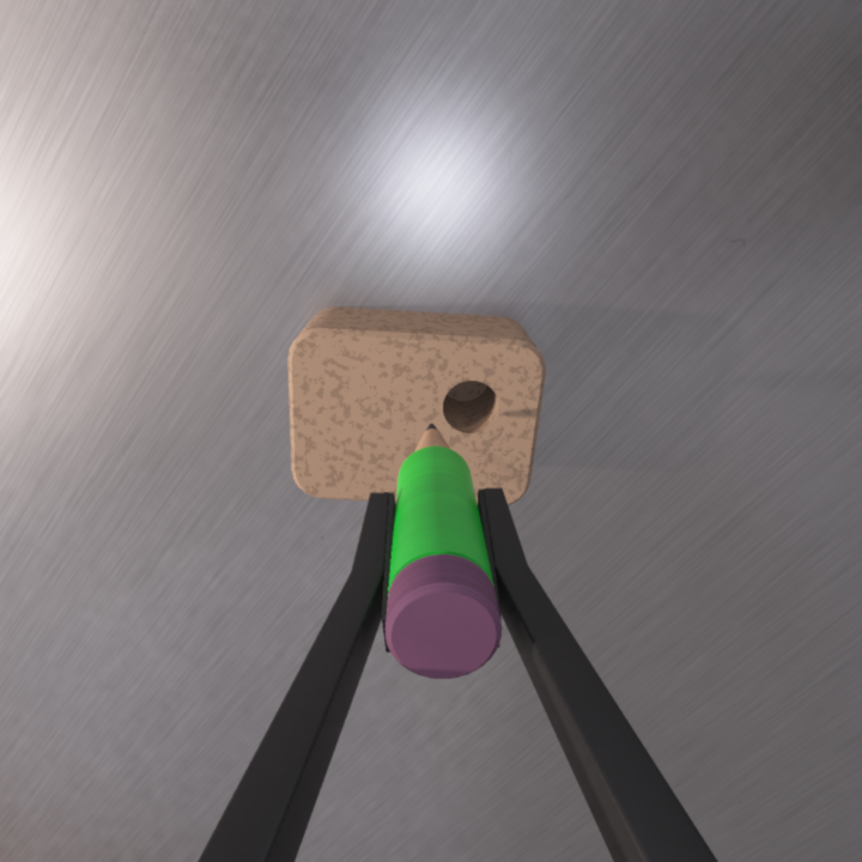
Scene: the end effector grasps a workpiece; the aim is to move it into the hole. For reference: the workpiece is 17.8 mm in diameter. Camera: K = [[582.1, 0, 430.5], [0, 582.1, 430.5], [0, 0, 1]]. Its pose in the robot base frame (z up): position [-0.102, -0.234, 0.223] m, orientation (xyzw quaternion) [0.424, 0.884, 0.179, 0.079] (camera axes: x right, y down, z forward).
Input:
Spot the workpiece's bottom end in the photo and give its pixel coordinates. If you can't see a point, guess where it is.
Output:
(431, 426)
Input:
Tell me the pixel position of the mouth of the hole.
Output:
(470, 407)
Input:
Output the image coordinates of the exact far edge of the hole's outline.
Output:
(473, 433)
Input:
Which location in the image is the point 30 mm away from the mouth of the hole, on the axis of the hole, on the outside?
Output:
(478, 444)
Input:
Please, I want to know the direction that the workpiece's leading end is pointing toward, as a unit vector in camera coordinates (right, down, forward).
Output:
[-0.02, -0.33, 0.94]
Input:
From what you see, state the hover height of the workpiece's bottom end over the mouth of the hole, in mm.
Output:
11.3 mm
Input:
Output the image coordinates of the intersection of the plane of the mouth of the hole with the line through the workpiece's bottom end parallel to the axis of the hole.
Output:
(431, 413)
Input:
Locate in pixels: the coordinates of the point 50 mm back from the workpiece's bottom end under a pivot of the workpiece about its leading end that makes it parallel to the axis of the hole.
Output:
(434, 508)
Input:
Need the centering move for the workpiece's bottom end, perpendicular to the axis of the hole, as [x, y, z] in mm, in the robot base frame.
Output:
[-9.5, 8.8, 0.0]
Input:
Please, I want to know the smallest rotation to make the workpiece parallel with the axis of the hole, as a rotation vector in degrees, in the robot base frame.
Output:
[-2, 3, 0]
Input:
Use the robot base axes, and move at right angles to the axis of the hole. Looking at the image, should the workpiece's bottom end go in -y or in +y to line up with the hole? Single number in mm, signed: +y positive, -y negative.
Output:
8.8
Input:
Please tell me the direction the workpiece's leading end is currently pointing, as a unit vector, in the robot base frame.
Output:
[0.05, 0.03, -1.00]
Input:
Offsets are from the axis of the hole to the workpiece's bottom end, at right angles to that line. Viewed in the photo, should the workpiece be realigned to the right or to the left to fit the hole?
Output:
Right
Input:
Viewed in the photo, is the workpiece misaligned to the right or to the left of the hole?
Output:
Left
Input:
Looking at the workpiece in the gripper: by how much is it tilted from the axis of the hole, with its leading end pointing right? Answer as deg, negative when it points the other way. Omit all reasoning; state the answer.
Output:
-1
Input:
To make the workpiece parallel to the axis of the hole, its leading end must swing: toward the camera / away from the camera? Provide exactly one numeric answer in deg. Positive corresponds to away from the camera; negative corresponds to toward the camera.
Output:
-3
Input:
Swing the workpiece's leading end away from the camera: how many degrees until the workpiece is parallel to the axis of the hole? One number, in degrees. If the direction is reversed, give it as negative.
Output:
-3
